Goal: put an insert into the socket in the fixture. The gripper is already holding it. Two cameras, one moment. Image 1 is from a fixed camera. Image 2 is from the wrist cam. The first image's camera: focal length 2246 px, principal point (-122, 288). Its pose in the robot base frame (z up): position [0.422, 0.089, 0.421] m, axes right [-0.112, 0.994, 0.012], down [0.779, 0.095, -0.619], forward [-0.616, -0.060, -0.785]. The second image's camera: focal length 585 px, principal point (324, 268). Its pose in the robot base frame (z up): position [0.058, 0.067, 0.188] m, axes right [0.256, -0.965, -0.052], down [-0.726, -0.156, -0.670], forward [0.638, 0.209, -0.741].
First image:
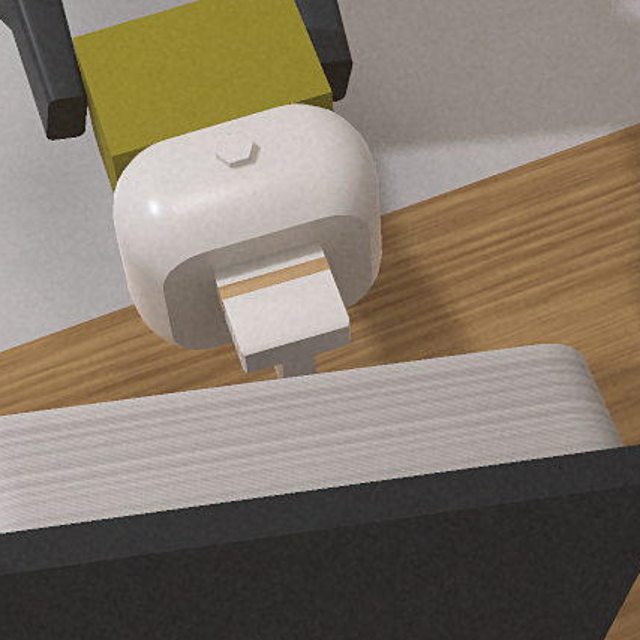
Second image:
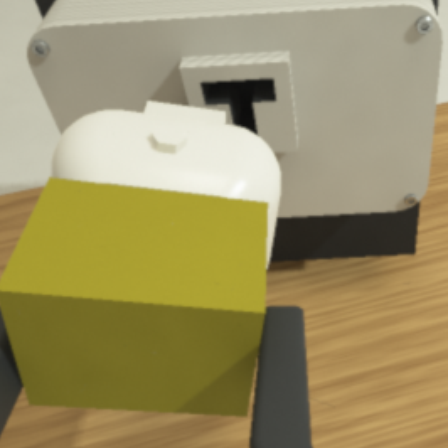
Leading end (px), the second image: (186, 137)
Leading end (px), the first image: (299, 367)
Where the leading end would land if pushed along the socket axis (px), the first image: (319, 423)
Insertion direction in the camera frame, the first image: [0.17, 0.78, -0.61]
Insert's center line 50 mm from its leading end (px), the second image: (159, 266)
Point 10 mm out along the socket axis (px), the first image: (226, 392)

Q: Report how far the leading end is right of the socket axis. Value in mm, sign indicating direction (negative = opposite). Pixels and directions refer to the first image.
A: 13.7

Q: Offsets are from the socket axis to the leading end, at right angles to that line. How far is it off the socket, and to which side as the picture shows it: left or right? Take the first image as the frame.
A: 13.7 mm to the right

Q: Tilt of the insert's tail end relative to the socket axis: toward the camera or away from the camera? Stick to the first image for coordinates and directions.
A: Toward

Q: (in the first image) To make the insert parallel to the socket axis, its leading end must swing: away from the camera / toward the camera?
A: Toward
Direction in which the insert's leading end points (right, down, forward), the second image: [-0.05, -0.70, 0.71]
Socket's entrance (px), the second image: (242, 112)

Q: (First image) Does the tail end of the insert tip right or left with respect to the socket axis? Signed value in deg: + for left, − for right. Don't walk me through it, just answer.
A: 1
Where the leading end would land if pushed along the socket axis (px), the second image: (192, 111)
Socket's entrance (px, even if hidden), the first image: (241, 438)
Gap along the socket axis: 12.5 mm

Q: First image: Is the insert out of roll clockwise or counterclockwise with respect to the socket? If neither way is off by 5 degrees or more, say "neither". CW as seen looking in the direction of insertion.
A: Clockwise
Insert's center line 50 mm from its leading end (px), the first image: (221, 153)
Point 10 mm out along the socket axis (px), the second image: (239, 132)

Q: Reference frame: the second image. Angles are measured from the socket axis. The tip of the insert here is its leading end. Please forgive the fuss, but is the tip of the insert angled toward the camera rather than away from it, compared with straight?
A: No

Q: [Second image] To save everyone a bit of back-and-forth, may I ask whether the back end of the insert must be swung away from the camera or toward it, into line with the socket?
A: Away
